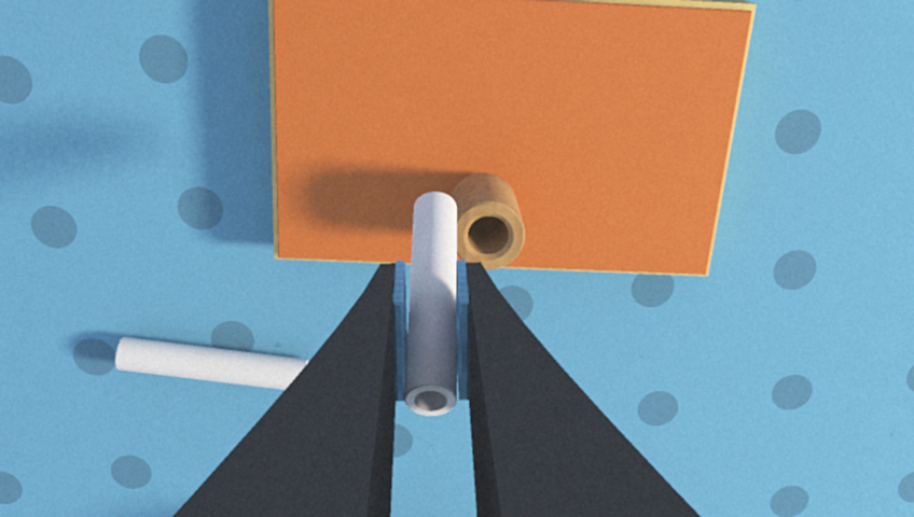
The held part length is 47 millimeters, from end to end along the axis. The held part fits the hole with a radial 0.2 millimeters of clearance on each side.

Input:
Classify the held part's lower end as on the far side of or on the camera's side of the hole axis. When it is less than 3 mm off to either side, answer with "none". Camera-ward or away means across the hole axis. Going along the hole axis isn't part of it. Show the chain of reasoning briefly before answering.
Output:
Leading end at (435, 208), hole at (488, 236)
Gap along the axis ≈ 8.5 mm
Pushed straight in, it lands at (434, 194)
Its miss has a component of 47.8 px towards the camera
Scale that way ≈ 4.49 px/mm
Offset = 47.8 / 4.49 = 10.6 mm
=> camera's side
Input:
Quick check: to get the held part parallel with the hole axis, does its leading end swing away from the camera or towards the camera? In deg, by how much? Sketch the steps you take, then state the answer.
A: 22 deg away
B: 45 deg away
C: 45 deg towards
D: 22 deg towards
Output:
If it were straight, the held part would be seen about 19° from end-on
It's seen about 41° from end-on
Its rear end leans 41 - 19 = 22° away from the camera, so its leading end points towards the camera
=> A
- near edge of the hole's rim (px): (486, 217)
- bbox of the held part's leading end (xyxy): [414, 191, 456, 224]
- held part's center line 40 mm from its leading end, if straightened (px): (437, 292)
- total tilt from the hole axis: 22 deg
